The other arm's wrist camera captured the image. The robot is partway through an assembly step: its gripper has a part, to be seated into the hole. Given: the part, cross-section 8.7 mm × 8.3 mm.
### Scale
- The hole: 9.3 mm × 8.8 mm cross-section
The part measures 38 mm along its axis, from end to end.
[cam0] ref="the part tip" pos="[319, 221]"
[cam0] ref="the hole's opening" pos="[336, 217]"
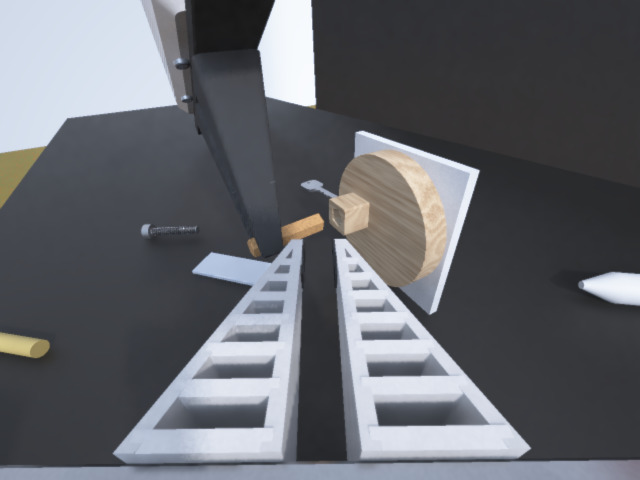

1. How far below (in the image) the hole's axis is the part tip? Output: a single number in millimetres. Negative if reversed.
-0.6
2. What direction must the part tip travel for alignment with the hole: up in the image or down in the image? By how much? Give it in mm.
0.6 mm down
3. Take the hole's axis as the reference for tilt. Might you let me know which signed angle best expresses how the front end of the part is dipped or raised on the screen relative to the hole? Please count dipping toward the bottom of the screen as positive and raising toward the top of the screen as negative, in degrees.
-3.5°
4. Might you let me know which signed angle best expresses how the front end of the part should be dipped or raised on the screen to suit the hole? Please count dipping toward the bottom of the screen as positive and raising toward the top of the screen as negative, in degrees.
+3.5°
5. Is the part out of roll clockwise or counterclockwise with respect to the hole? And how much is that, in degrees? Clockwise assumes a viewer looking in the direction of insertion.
Can't tell exactly from this view: probably between 17.0° counterclockwise and 45.0° counterclockwise. I'd look again from closer, or from another side.
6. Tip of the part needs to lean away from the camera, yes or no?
No
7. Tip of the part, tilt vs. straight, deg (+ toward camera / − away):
-4.3°
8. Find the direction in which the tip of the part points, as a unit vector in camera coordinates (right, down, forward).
[0.83, -0.36, 0.43]
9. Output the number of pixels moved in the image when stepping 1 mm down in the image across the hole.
1.9
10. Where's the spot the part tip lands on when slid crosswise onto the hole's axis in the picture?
[320, 222]
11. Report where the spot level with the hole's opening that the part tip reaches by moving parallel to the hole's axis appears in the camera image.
[335, 216]
